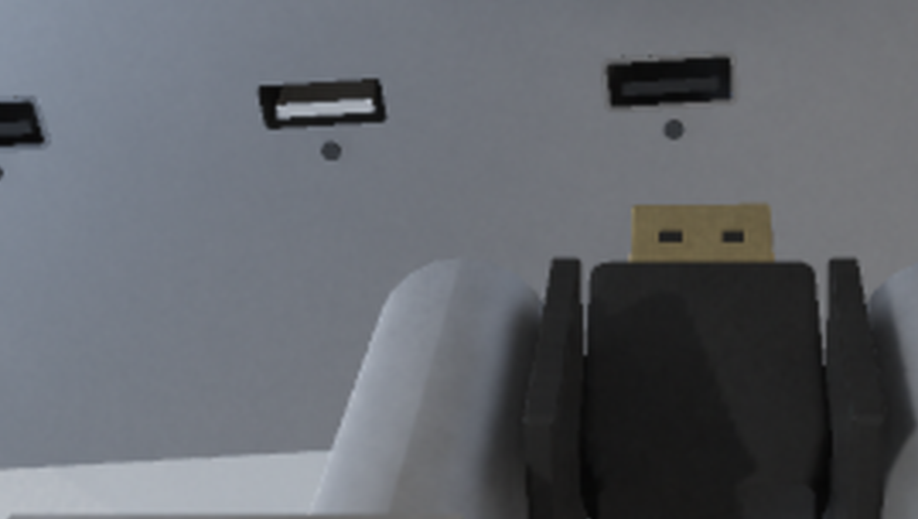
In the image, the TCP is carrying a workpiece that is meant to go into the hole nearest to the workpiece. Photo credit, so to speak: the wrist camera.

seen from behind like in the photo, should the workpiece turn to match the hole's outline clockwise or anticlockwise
anticlockwise
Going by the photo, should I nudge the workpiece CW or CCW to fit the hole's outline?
Nudge it 4° CCW.
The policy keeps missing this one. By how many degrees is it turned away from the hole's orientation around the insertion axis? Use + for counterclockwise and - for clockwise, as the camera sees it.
-4°
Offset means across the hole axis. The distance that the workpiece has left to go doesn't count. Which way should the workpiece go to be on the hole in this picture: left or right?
left
